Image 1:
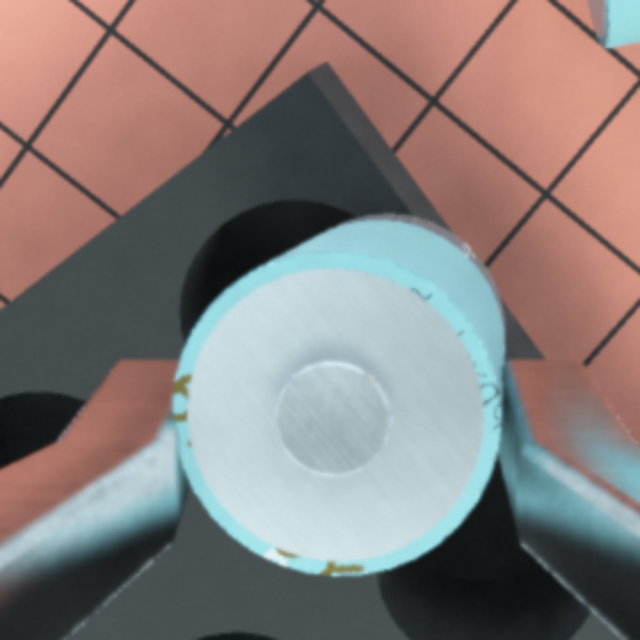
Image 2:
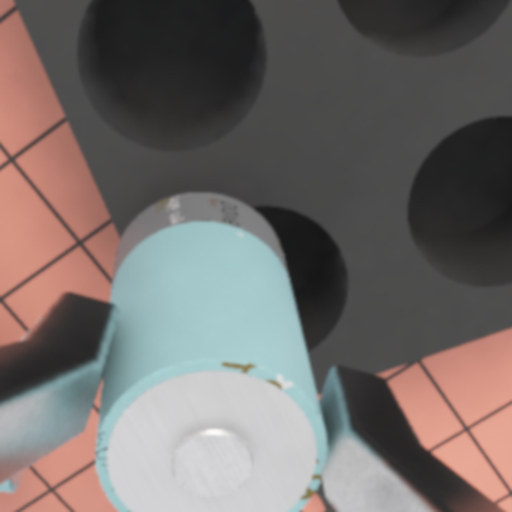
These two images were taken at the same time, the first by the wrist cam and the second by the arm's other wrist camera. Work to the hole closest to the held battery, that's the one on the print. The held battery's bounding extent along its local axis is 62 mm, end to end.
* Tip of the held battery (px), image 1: (388, 330)
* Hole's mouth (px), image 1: (296, 317)
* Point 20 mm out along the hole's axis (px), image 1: (282, 351)
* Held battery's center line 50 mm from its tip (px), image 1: (347, 396)
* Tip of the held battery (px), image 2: (199, 271)
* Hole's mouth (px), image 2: (262, 288)
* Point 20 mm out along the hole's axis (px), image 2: (269, 328)
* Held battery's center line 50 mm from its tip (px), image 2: (209, 416)
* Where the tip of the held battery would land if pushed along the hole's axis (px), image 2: (199, 266)
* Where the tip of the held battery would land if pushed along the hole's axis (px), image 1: (389, 326)

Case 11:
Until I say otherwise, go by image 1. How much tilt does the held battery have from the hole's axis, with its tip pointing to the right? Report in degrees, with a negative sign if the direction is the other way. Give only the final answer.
3

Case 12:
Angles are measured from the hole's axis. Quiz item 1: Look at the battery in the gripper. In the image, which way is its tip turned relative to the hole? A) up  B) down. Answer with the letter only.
B

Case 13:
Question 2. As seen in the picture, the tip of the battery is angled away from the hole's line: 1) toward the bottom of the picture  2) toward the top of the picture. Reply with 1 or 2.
1

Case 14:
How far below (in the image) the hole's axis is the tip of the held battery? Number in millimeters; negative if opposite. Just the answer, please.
1.1
